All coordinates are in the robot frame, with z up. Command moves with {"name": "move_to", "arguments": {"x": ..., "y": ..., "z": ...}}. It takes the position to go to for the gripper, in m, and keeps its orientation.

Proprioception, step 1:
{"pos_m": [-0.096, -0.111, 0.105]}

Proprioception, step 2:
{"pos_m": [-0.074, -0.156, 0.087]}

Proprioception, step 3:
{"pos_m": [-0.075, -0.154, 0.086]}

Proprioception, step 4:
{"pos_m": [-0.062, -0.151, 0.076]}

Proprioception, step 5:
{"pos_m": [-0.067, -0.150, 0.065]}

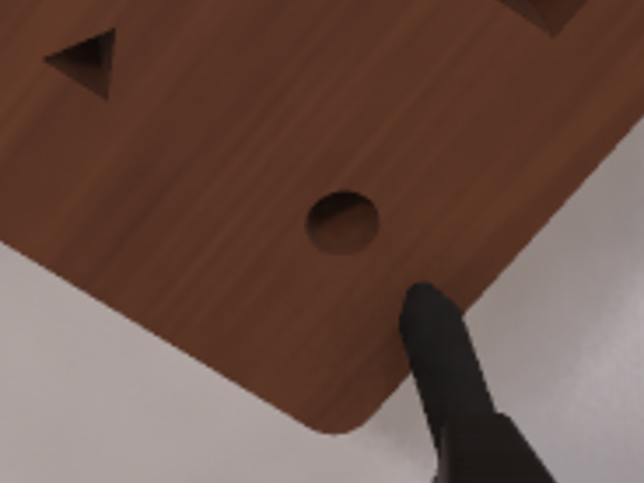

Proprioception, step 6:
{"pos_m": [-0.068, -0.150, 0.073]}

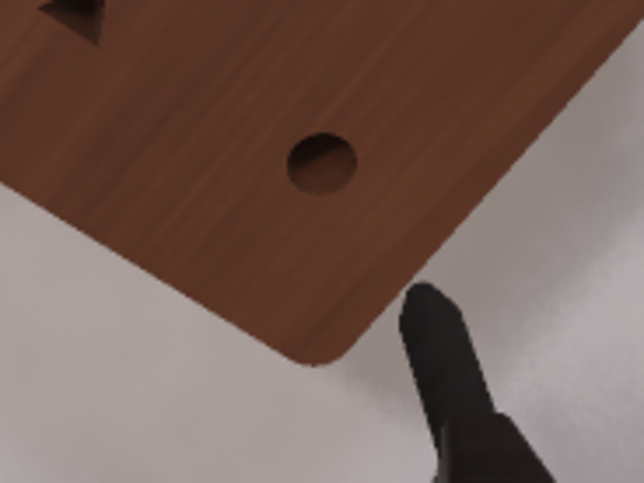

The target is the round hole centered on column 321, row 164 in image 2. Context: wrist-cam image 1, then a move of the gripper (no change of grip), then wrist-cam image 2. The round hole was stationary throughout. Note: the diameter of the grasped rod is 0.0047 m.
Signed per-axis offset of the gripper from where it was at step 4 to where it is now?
[-0.006, 0.001, -0.003]

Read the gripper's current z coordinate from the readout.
0.073 m

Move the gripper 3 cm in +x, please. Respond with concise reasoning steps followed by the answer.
Now at [-0.068, -0.150, 0.073]
Move by [0.030, 0.000, 0.000]
x: -0.068 + 0.030 = -0.038
y: -0.150 + 0.000 = -0.150
z: 0.073 + 0.000 = 0.073
So: {"name": "move_to", "arguments": {"x": -0.038, "y": -0.150, "z": 0.073}}
